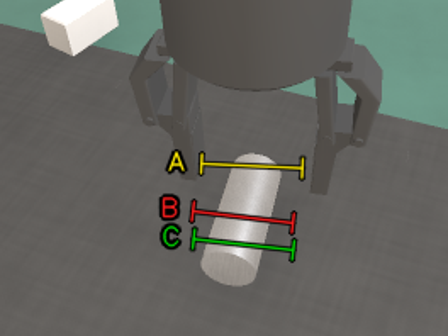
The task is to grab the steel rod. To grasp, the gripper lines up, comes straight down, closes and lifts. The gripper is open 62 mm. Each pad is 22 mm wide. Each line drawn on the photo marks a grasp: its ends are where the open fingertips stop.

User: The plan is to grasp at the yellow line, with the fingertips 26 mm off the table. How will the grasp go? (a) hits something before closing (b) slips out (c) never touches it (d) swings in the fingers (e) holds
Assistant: b
